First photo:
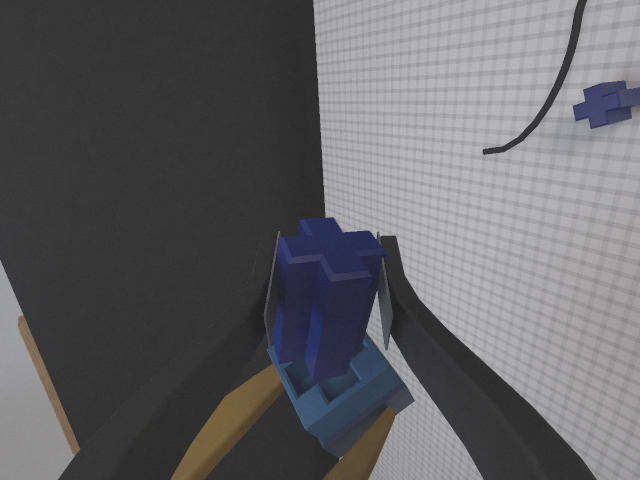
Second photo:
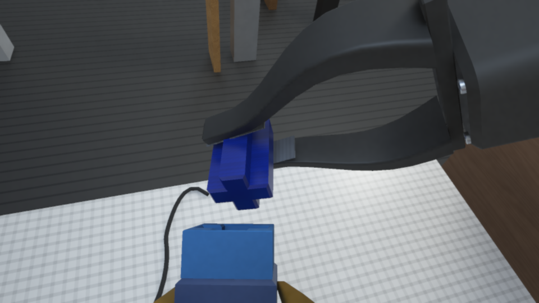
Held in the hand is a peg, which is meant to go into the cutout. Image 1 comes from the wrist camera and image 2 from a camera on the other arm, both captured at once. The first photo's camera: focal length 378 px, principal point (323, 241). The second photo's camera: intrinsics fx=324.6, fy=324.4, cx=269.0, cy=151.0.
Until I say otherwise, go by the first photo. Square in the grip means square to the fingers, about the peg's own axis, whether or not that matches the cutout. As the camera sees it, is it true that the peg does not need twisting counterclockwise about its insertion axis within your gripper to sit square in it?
Yes

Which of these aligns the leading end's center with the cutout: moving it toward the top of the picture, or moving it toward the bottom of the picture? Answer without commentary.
Up

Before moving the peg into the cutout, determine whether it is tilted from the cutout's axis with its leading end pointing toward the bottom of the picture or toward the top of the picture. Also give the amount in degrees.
16° down

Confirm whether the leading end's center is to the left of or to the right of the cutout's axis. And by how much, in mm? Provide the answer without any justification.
2 mm right

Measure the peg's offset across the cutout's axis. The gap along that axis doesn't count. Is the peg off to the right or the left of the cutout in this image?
The right

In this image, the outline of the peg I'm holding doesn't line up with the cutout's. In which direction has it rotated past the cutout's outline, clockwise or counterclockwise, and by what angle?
Clockwise, 9°.

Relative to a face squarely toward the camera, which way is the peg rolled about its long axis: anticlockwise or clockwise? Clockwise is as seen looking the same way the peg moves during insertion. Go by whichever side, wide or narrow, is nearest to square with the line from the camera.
Anticlockwise
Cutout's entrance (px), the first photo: (323, 356)
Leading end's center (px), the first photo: (315, 345)
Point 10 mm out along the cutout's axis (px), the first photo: (313, 345)
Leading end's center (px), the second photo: (240, 195)
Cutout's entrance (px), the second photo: (233, 226)
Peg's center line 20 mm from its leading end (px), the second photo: (242, 160)
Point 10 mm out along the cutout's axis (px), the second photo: (234, 203)
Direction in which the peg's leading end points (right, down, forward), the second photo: [-0.01, 0.77, -0.63]
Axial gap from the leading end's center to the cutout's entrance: 13 mm
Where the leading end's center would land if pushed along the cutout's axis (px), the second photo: (239, 226)
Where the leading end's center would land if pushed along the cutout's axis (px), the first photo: (329, 360)

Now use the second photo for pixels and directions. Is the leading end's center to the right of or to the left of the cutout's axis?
Right

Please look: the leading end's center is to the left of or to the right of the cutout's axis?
Right
